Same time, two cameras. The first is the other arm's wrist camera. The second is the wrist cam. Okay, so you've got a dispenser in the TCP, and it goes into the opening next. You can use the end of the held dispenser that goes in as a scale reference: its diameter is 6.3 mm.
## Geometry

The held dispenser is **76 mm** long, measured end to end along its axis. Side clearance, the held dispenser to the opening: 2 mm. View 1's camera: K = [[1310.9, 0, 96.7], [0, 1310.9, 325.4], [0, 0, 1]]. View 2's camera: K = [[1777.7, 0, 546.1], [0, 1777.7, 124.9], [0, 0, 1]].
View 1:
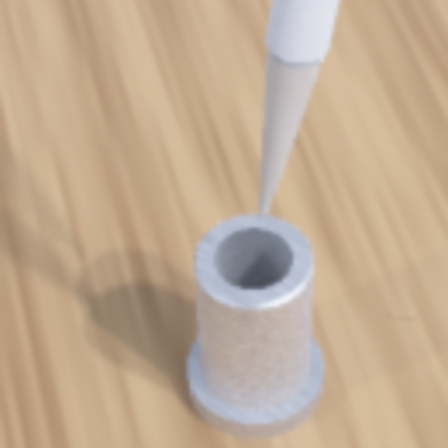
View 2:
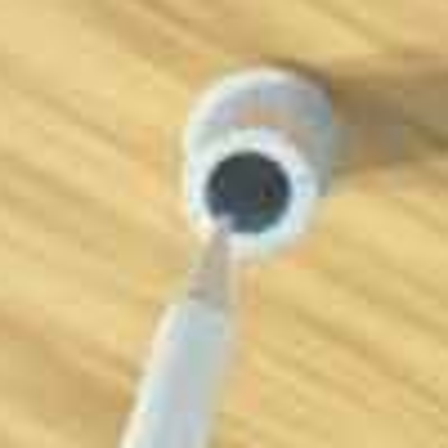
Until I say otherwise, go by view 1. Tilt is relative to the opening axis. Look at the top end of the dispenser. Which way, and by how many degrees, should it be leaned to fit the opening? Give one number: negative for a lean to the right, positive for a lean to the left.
+8°
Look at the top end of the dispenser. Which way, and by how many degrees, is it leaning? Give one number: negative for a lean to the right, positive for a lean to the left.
-8°
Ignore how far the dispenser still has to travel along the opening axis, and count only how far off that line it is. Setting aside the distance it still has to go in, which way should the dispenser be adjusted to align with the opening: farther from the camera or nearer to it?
Farther
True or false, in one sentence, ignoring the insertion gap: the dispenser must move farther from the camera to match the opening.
True, it must move farther from the camera.
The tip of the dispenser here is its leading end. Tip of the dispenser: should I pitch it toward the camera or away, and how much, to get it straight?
Away, 6°
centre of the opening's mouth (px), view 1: [253, 258]
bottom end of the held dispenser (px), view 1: [263, 209]
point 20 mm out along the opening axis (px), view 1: [251, 152]
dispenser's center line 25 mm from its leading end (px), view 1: [296, 44]
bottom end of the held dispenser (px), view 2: [225, 219]
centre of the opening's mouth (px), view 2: [248, 193]
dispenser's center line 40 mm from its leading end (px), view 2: [173, 411]
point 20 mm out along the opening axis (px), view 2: [235, 241]
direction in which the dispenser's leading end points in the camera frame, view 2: [-0.05, -0.38, 0.92]
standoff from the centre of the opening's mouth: 11.0 mm
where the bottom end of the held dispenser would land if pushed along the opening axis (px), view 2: [232, 193]
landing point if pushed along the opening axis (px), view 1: [263, 265]
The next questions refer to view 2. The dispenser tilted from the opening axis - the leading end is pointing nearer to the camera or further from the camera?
nearer
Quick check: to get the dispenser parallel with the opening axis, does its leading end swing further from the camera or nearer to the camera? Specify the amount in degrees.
further, 10 degrees
